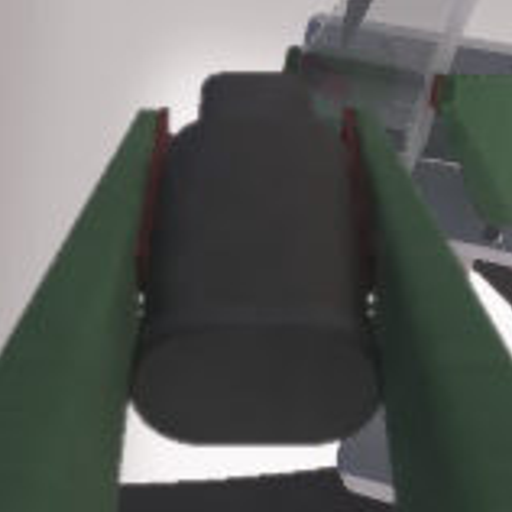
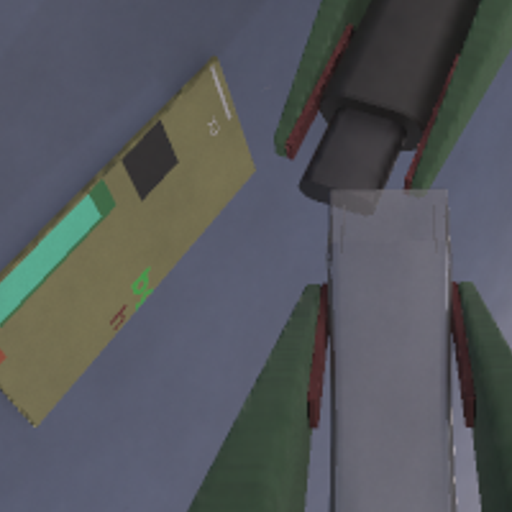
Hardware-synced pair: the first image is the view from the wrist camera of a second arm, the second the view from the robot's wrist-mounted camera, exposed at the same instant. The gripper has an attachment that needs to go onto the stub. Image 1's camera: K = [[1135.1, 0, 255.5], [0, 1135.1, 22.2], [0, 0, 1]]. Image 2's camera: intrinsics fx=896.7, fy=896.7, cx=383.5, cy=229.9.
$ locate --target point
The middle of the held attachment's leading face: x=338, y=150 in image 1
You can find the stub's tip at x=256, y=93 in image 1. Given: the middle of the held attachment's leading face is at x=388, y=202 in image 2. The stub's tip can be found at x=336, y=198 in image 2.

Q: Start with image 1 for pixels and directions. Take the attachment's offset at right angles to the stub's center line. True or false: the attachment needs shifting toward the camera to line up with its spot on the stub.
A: True
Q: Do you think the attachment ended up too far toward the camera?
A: No
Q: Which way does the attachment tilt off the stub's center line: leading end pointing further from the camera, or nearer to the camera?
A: further
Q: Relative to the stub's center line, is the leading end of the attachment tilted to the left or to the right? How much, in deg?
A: left, 21°
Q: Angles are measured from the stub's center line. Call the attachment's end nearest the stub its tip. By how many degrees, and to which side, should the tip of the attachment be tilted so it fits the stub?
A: 21° to the right
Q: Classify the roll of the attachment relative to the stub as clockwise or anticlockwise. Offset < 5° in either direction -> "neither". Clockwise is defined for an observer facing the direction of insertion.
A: neither
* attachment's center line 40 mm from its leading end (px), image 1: x=400, y=24
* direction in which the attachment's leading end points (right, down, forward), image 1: [-0.35, 0.49, -0.80]
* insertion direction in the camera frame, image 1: [0.00, 0.40, -0.92]
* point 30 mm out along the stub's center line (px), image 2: x=278, y=322
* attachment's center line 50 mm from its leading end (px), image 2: x=392, y=476
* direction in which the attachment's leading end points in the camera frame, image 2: [-0.01, -0.92, 0.40]
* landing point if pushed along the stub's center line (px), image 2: x=398, y=180
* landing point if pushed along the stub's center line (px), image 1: x=340, y=167
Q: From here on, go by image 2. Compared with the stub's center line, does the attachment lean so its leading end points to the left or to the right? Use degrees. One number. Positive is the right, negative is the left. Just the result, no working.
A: -22
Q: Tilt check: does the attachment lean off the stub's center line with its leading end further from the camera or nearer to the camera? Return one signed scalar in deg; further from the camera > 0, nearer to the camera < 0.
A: -3
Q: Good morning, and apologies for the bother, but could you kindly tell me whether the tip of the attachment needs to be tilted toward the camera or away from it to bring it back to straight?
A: Away
